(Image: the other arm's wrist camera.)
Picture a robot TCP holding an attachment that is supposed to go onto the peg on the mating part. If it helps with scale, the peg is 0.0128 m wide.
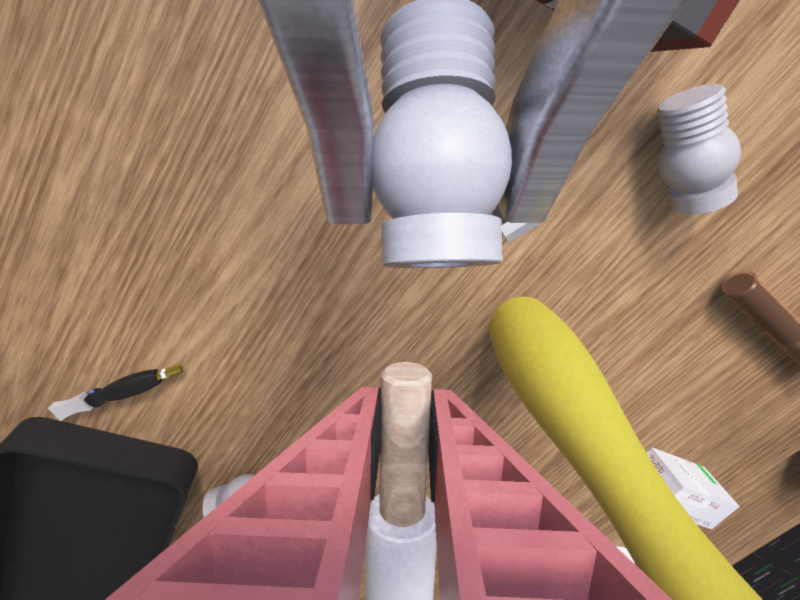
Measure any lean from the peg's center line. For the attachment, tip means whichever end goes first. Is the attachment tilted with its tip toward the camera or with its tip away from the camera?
It's tilted 14° with its tip toward the camera.
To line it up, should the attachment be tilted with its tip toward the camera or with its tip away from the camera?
Tilt it 14° with its tip away from the camera.
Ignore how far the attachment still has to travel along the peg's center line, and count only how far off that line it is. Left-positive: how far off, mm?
-7 mm
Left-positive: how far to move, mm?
7 mm
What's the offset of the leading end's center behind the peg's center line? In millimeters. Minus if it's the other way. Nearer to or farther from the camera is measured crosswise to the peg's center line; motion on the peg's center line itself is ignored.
-11
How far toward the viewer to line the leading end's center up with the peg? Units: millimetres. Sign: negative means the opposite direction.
-11
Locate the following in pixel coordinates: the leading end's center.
[441, 264]
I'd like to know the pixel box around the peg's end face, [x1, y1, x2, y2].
[385, 362, 428, 380]
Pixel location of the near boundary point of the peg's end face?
[405, 380]
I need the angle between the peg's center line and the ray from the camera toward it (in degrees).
65°
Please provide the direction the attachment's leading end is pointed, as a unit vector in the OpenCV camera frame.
[0.02, 1.00, 0.02]
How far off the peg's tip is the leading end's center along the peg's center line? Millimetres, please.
29 mm
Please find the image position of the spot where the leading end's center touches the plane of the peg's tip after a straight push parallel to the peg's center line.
[434, 393]
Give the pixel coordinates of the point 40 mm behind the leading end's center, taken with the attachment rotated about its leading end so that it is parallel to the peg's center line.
[452, 45]
